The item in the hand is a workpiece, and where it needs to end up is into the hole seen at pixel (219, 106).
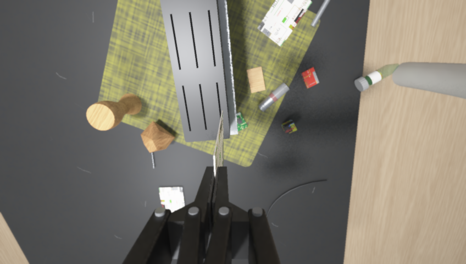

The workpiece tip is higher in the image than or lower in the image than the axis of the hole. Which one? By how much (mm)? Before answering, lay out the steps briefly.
Tip at (222, 136), hole at (219, 106)
Gap along the axis ≈ 44.6 mm
Pushed straight in, it lands at (224, 123)
Its miss has a component of 17.0 px down in the image
Scale that way ≈ 0.81 px/mm
Offset = 17.0 / 0.81 = 21.0 mm
=> 21.0 mm lower

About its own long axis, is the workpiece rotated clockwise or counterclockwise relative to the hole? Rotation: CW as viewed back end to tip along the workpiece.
Clockwise

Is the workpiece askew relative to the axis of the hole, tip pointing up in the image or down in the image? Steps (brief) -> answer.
Tip at (222, 136)
50 mm back along its center line: (219, 162)
If it were straight, that would be at (220, 158)
The difference has a component of 4.5 px down in the image
At about 1.15 px/mm, that's 4.5 / 1.15 = 3.9 mm
Its back end leans asin(3.9 / 50) = 4° that way, so its tip points up in the image
=> Up

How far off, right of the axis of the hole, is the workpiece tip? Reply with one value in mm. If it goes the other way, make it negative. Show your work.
Tip at (222, 136), hole at (219, 106)
Gap along the axis ≈ 44.6 mm
Pushed straight in, it lands at (224, 123)
Its miss has a component of 4.8 px right
Scale that way ≈ 0.84 px/mm
Offset = 4.8 / 0.84 = 5.7 mm
=> 5.7
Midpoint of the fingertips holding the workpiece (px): (217, 180)
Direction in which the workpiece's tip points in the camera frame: [0.01, -0.40, 0.92]
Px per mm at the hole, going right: 0.8
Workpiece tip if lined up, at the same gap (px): (216, 115)
